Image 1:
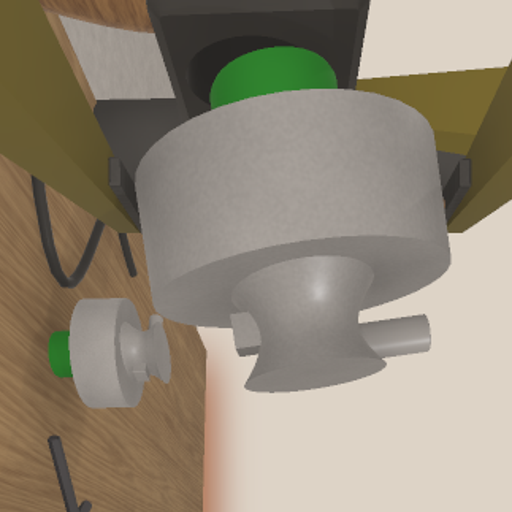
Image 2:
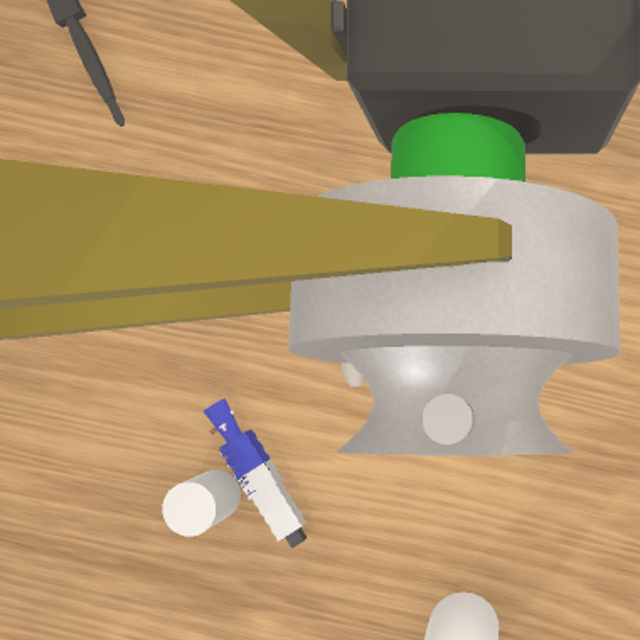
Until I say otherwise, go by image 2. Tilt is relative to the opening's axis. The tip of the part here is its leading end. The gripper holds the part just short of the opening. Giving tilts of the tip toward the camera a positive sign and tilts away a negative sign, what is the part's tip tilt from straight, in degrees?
-5°
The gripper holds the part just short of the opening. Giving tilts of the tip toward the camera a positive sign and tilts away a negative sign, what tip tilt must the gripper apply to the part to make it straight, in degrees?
+5°
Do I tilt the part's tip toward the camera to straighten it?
Yes.
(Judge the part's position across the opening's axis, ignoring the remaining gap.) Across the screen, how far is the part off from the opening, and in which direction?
3.2 mm to the left
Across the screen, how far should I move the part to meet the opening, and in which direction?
3.2 mm to the right
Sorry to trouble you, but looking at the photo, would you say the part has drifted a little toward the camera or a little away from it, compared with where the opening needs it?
toward
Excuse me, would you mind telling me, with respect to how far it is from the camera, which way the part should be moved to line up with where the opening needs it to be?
Farther from the camera
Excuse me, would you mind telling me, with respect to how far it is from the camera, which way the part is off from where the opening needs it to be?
Too near the camera
